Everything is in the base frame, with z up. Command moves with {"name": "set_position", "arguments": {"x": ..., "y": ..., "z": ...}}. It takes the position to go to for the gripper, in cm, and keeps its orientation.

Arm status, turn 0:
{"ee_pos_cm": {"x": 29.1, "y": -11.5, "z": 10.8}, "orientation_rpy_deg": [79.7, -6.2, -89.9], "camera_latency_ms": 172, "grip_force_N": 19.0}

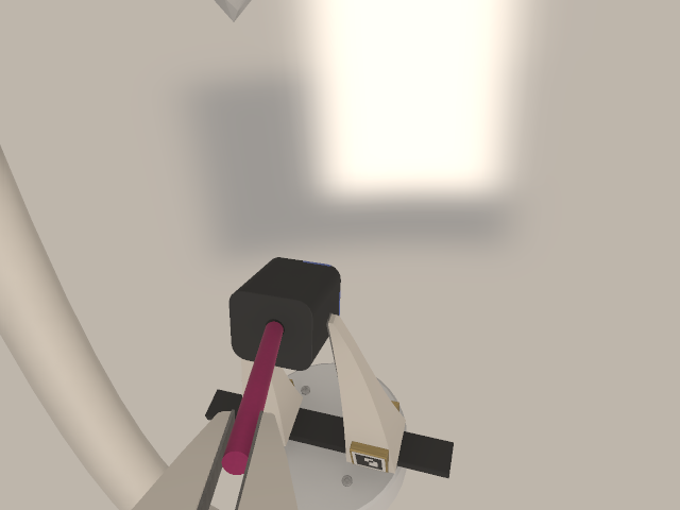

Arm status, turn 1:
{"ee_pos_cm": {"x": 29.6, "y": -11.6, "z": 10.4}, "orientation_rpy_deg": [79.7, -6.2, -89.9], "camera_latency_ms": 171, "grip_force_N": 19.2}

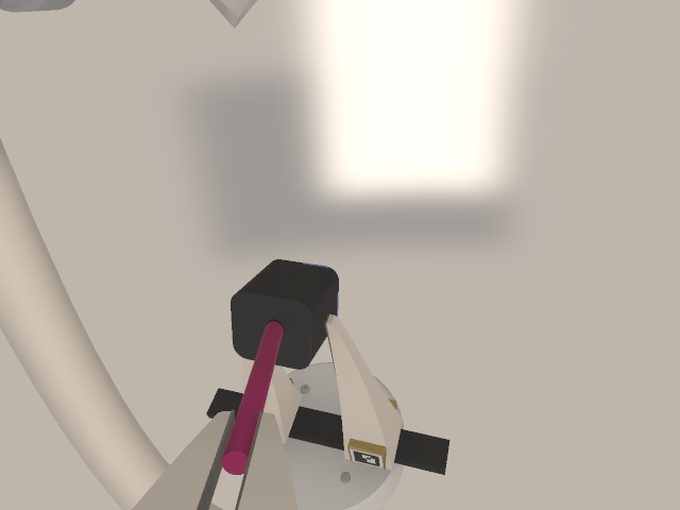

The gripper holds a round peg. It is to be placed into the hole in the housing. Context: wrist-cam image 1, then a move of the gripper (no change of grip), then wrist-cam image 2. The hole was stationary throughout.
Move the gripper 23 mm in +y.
{"name": "set_position", "arguments": {"x": 29.6, "y": -9.3, "z": 10.4}}
